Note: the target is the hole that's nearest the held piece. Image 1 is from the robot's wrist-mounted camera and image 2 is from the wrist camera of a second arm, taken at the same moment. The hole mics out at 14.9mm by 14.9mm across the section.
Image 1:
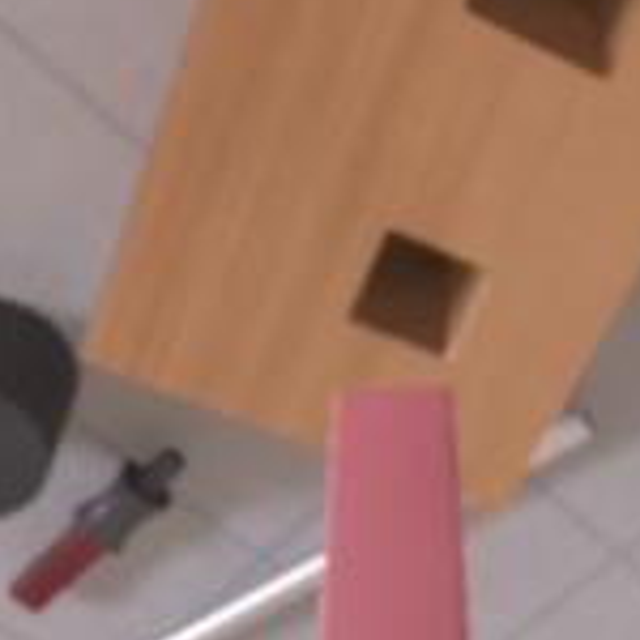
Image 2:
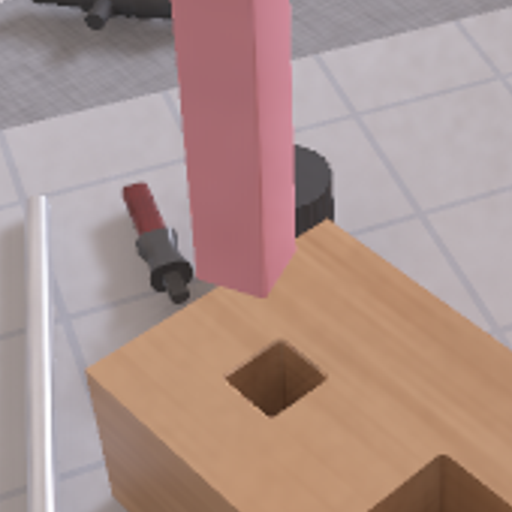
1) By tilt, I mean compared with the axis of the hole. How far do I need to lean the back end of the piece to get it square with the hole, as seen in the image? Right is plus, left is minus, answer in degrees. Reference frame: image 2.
-2°
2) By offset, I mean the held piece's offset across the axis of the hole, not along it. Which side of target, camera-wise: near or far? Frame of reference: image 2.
Far.
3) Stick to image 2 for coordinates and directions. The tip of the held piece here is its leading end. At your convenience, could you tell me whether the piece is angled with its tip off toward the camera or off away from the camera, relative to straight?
Away
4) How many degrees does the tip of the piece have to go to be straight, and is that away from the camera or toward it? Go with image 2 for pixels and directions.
3°, toward the camera
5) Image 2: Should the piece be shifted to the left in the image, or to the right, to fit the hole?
It should be shifted to the right.
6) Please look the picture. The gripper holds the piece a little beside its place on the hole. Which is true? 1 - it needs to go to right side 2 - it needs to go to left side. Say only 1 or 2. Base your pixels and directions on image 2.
1
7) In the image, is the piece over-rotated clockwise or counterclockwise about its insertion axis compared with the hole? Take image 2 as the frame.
counterclockwise
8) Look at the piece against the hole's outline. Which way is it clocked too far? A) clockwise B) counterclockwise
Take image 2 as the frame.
B
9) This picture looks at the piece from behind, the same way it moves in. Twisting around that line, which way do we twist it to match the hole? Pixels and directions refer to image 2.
Clockwise.
